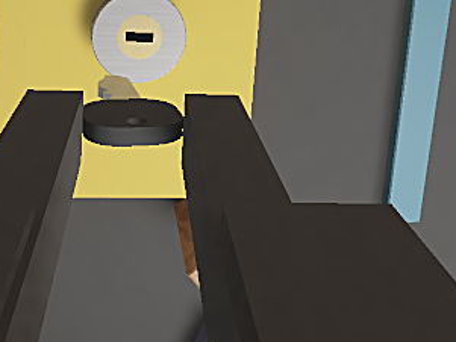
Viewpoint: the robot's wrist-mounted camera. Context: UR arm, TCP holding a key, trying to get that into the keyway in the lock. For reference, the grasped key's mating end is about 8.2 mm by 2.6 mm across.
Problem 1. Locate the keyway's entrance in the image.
x=139, y=37

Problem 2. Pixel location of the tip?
x=109, y=80

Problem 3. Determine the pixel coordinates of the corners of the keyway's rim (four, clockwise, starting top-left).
x=125, y=31, x=153, y=32, x=153, y=42, x=125, y=41

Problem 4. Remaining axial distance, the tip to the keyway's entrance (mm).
Unclear from nearly end-on: roughly 28 to 50 mm. A side view would help.

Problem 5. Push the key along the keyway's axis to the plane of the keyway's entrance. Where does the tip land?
x=104, y=46

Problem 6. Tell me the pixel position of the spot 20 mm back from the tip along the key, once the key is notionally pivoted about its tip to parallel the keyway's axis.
x=113, y=103

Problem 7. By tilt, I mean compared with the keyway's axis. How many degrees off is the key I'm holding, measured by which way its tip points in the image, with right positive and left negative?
-5°

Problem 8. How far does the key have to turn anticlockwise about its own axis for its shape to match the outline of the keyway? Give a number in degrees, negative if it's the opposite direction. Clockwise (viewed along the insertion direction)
-1

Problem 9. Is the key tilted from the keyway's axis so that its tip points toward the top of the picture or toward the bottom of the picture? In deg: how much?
0°

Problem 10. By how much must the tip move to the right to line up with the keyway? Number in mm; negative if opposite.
+10.9

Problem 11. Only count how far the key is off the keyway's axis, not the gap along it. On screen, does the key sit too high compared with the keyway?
No

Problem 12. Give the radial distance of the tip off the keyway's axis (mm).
11.2
